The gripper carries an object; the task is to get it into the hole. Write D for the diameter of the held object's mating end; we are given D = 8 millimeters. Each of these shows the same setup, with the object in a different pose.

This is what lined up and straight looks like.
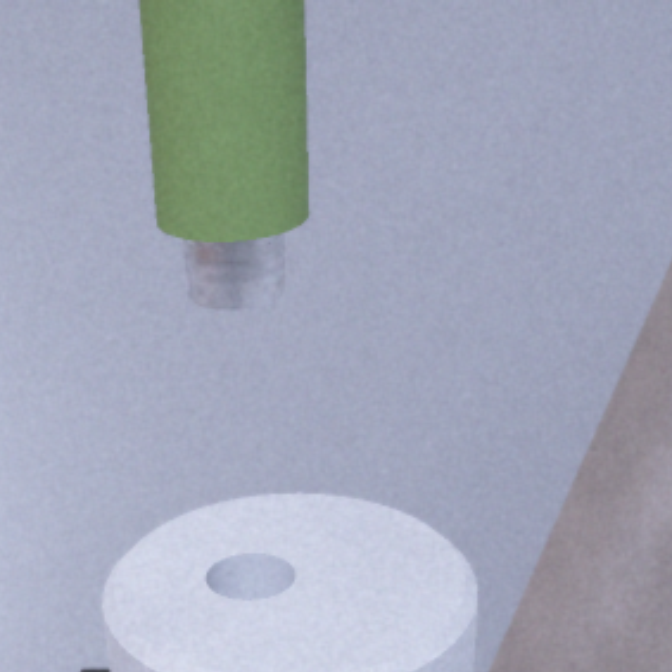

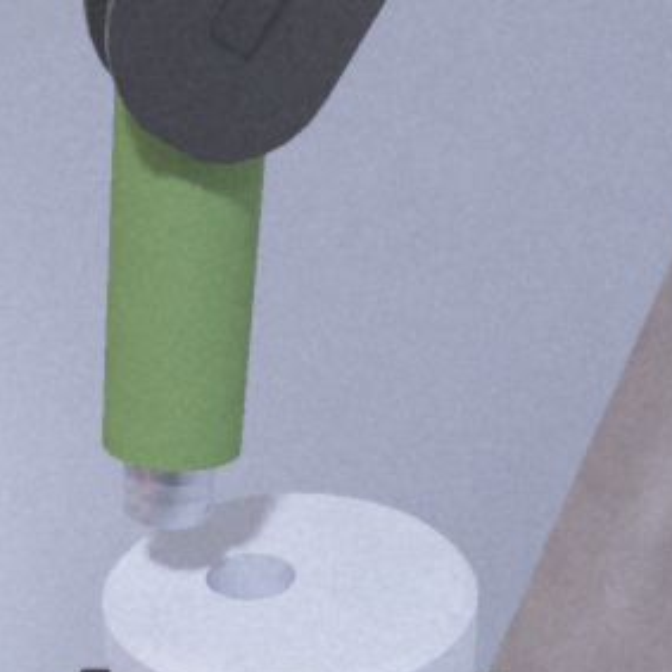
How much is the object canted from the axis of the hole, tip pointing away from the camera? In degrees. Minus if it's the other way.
-5
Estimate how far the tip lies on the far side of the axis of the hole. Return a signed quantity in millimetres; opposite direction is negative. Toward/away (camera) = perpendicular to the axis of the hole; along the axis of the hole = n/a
0
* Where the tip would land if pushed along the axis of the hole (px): [173, 583]
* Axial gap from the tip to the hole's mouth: 8 mm

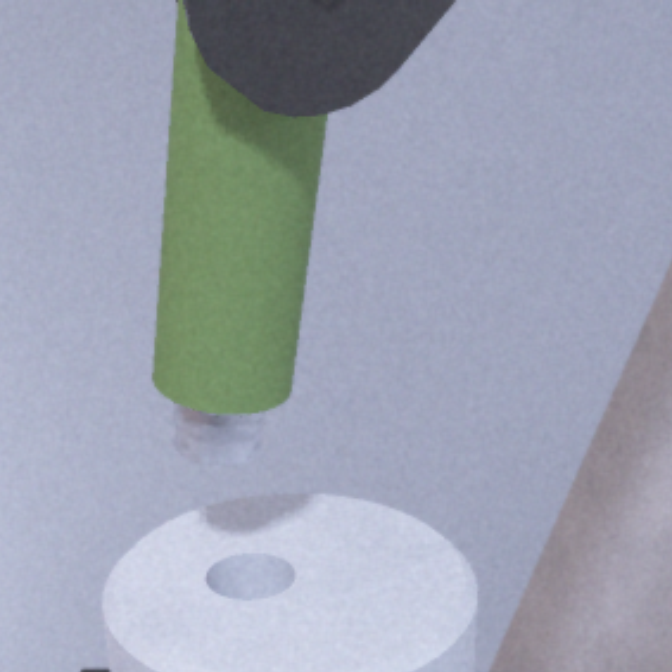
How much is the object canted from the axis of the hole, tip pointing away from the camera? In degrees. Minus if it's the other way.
3
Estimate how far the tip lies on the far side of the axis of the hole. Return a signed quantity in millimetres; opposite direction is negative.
3
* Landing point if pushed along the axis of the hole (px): [223, 563]
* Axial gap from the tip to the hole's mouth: 12 mm

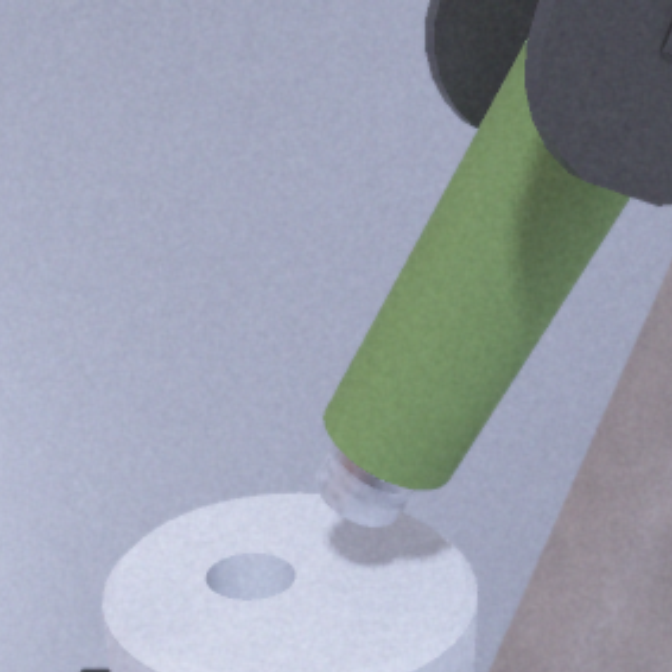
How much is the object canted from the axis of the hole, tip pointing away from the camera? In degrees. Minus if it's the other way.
8
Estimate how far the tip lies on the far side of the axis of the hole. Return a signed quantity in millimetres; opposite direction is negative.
-1
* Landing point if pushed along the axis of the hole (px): [356, 578]
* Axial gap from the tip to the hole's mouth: 8 mm

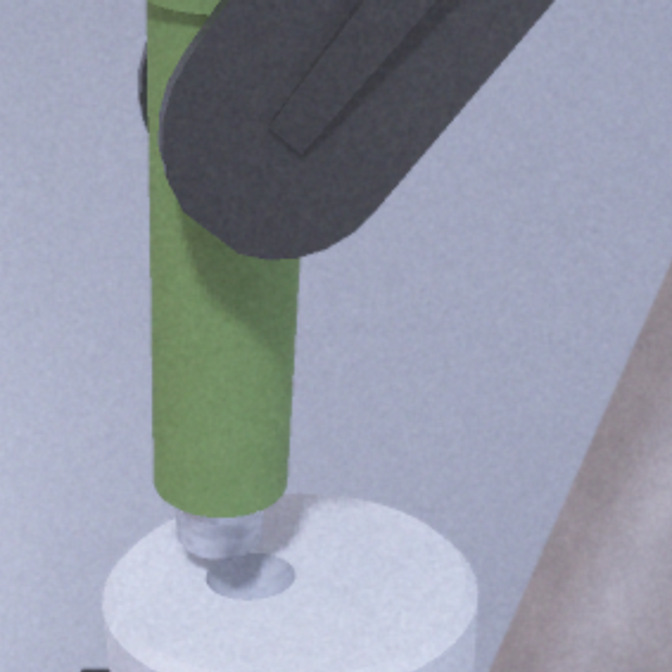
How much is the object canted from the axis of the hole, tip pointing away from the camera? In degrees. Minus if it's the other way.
7
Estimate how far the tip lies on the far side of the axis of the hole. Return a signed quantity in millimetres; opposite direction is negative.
3
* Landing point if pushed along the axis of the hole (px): [220, 560]
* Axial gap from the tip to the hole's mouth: 3 mm

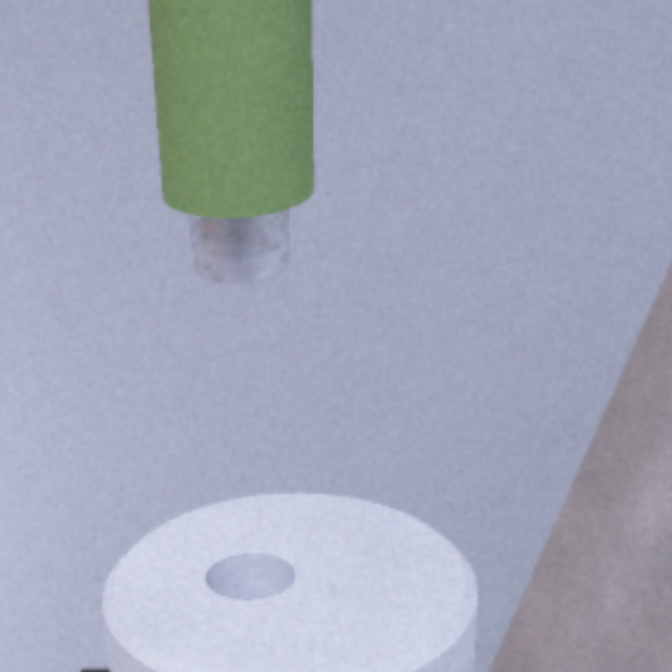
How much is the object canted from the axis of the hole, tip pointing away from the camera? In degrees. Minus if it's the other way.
3
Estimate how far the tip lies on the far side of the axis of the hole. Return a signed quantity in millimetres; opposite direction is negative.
2
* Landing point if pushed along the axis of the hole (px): [255, 564]
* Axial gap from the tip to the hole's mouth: 29 mm

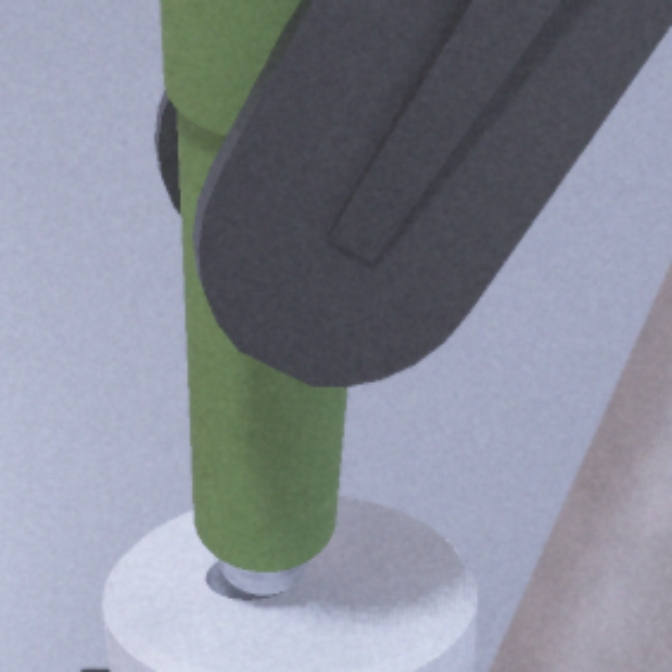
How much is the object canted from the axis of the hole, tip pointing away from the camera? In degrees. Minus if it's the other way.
22
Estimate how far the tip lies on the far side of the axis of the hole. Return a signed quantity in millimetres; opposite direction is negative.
-3
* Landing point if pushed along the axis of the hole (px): [265, 593]
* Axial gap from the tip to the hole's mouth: 4 mm

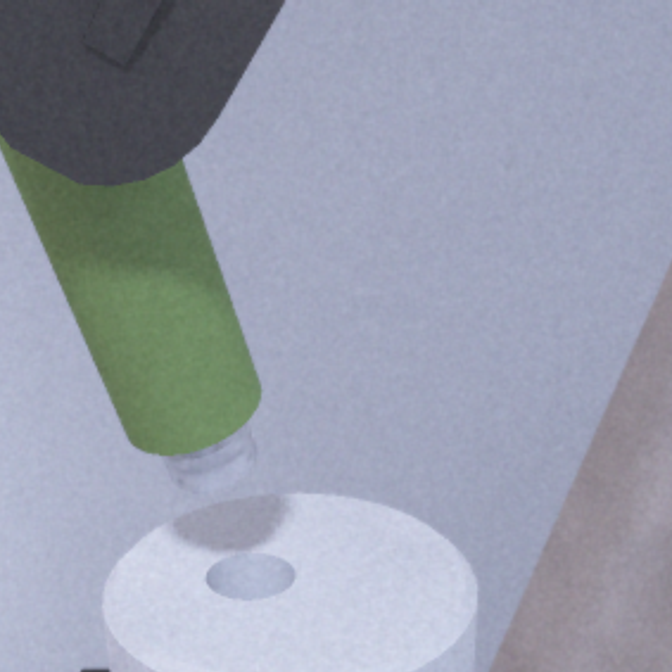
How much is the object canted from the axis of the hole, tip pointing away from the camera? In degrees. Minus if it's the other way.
11
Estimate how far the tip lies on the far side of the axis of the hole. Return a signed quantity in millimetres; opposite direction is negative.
0
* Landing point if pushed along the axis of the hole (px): [222, 579]
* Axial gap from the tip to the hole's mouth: 12 mm
